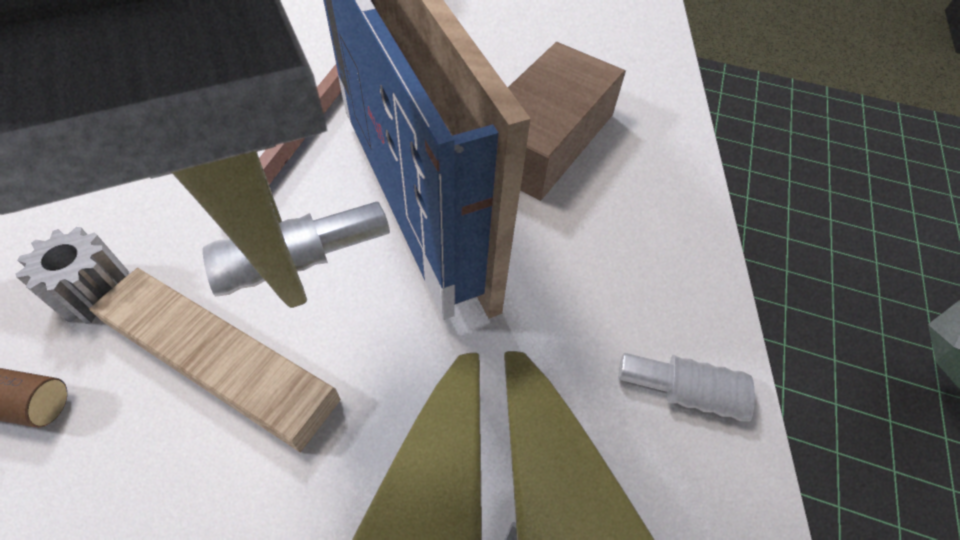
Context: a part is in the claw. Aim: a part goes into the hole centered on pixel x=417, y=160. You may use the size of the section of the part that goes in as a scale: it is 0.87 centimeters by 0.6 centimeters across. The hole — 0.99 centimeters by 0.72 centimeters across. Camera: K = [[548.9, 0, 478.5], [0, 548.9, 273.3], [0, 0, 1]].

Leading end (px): (384,217)
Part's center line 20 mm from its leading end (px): (300,242)
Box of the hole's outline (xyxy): [410, 141, 424, 178]
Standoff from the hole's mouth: 13 mm
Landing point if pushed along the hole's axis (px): (435,201)
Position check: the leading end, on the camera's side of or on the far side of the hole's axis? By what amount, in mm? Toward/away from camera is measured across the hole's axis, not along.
Camera's side, 7 mm
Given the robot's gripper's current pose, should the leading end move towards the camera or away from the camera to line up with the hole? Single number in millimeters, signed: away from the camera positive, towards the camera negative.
+7
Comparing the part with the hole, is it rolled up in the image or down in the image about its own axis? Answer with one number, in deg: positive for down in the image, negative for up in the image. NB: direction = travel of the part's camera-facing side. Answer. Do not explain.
-11
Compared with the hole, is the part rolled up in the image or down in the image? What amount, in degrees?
Up, 11°
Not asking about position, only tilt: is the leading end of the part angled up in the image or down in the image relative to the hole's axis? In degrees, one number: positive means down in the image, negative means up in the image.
0
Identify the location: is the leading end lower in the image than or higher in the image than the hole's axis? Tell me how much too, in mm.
Lower, 11 mm
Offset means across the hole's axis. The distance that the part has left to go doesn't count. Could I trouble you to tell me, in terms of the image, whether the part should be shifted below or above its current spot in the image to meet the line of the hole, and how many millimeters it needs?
Above, 11 mm
